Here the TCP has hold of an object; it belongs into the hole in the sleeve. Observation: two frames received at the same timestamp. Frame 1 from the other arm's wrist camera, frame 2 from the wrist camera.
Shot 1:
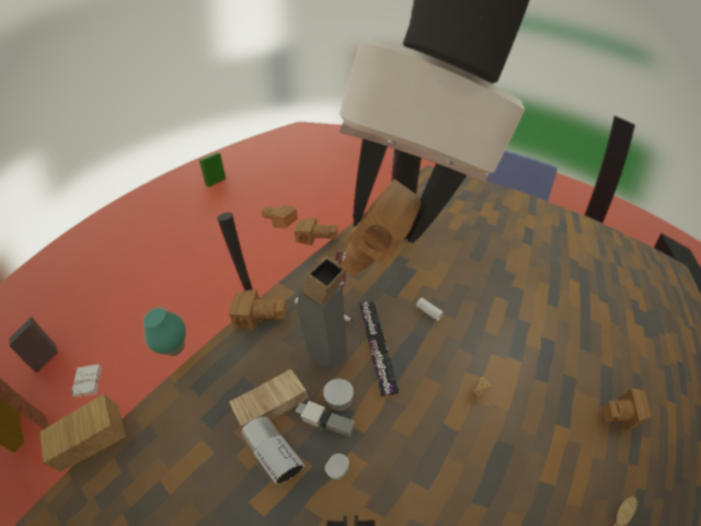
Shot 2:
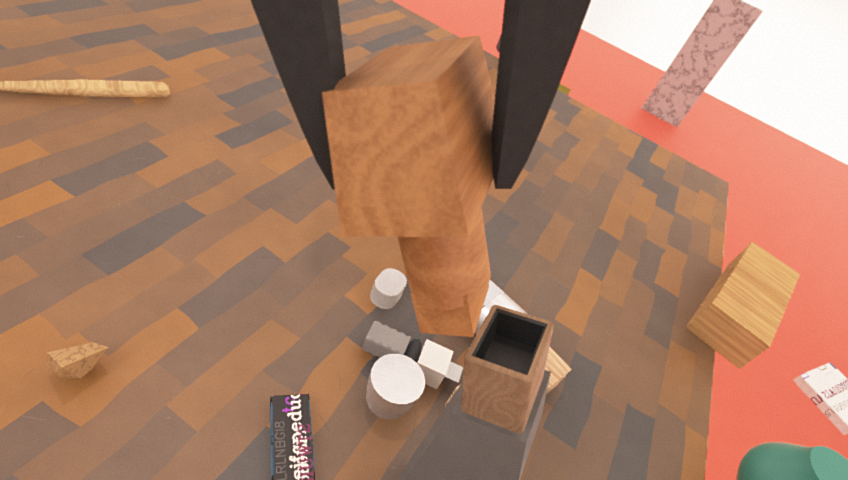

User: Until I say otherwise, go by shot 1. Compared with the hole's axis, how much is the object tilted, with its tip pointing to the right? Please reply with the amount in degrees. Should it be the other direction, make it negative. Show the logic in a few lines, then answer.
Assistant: Tip at (353, 263)
50 mm back along its center line: (383, 224)
If it were straight, that would be at (372, 216)
The difference has a component of 13.7 px to the right
At about 1.47 px/mm, that's 13.7 / 1.47 = 9.3 mm
Its tail end leans asin(9.3 / 50) = 11° that way, so its tip points to the left
Final answer: -11

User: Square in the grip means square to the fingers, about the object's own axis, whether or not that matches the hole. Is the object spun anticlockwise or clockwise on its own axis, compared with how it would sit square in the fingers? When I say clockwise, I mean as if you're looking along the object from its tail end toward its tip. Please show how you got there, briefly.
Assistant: Across its tip, its midline runs from (345, 257) to (360, 268)
Square in the fingers, that would run from (344, 259) to (361, 266)
So it's rolled about 18° clockwise
Final answer: Clockwise

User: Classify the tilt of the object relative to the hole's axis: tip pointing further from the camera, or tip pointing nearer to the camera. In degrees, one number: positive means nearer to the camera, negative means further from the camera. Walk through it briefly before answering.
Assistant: Tip at (353, 263)
50 mm back along its center line: (383, 224)
If it were straight, that would be at (372, 216)
The difference has a component of 1.9 px nearer to the camera
At about 0.9 px/mm, that's 1.9 / 0.9 = 2.1 mm
Its tail end leans asin(2.1 / 50) = 2° that way, so its tip points further from the camera
Final answer: -2

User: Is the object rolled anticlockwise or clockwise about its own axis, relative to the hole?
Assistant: Anticlockwise

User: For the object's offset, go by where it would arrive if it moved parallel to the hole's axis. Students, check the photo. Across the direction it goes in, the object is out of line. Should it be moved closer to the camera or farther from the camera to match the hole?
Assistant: Closer

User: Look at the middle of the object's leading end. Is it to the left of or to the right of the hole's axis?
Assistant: Right

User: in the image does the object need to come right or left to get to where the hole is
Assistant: left
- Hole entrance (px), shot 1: (326, 271)
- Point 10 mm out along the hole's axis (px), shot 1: (329, 264)
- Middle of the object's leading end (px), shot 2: (456, 311)
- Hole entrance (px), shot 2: (510, 339)
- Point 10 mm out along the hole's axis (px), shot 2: (514, 316)
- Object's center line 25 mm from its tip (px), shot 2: (442, 240)
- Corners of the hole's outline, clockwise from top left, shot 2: (498, 310), (544, 324), (525, 372), (474, 354)
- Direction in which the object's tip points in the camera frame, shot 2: [0.18, 0.84, 0.51]
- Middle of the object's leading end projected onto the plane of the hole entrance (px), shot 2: (454, 346)
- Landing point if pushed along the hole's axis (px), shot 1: (348, 274)

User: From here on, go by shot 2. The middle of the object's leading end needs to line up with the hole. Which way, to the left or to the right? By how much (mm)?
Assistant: 17.4 mm right

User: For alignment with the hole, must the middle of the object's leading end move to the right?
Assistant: Yes
